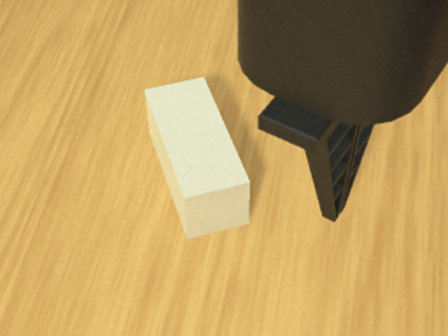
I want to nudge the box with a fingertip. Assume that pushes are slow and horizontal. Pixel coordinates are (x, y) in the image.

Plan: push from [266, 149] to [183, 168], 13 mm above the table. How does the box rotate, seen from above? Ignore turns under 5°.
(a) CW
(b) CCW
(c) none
a
